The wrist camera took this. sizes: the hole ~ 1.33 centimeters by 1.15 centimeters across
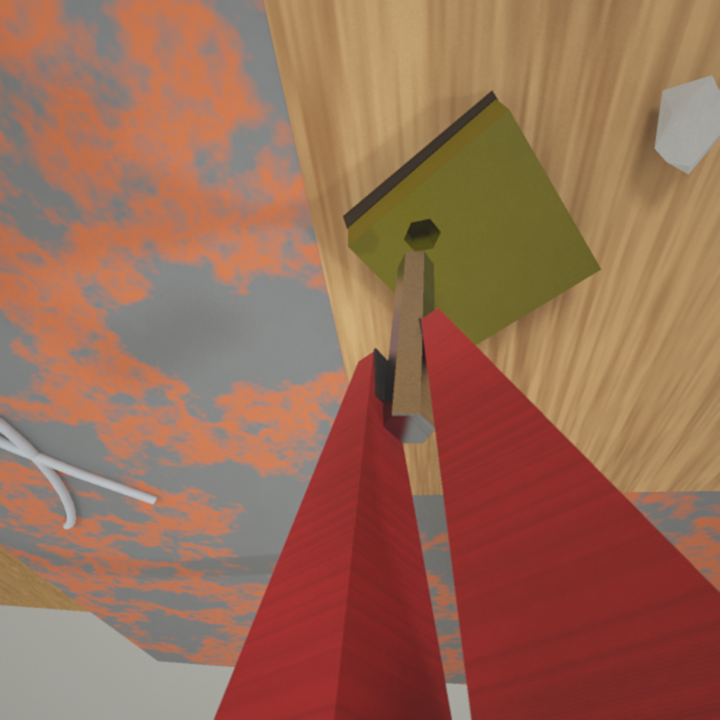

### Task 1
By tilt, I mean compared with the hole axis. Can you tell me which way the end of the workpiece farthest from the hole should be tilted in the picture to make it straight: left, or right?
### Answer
Right

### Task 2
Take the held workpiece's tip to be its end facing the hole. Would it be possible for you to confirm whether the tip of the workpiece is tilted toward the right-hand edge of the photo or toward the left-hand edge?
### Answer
It is tilted toward the right-hand edge.

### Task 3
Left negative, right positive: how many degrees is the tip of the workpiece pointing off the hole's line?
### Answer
8.3°

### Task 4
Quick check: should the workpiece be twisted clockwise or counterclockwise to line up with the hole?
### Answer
counterclockwise

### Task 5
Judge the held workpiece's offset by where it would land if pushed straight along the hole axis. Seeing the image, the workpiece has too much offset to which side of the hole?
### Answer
The left
